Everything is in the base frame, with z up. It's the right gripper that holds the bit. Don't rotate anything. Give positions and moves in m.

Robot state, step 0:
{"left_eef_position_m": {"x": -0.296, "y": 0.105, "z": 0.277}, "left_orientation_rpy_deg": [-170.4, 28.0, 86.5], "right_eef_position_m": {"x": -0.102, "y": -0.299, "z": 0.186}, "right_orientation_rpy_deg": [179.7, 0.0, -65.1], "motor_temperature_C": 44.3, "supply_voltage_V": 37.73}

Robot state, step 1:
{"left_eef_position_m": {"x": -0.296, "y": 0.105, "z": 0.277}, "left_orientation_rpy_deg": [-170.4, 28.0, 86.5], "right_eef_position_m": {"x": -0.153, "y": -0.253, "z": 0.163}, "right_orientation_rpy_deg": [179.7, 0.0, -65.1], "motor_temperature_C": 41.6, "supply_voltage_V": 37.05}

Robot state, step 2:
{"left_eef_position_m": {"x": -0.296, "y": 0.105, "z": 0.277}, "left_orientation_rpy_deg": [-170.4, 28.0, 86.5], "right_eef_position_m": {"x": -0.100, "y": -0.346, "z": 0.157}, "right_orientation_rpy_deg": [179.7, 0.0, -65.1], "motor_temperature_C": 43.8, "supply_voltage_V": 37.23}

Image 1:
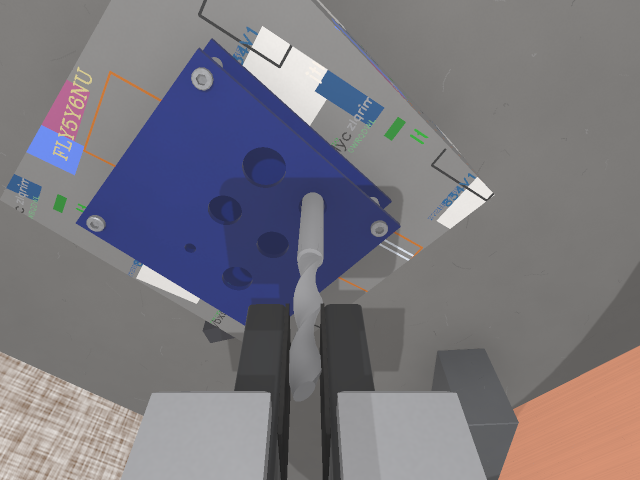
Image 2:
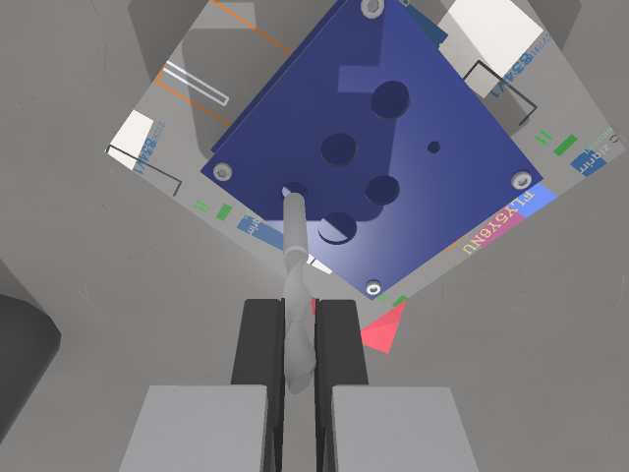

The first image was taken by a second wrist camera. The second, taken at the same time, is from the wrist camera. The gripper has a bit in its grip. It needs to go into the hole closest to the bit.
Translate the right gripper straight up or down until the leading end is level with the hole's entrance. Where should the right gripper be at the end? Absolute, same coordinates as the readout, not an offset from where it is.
{"x": -0.100, "y": -0.346, "z": 0.157}
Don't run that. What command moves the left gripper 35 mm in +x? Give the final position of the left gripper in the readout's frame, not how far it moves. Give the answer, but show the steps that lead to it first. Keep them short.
Now at {"x": -0.296, "y": 0.105, "z": 0.277}
Move by {"x": 0.035, "y": 0.000, "z": 0.000}
x: -0.296 + 0.035 = -0.261
y: 0.105 + 0.000 = 0.105
z: 0.277 + 0.000 = 0.277
Answer: {"x": -0.261, "y": 0.105, "z": 0.277}
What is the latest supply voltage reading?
37.23 V
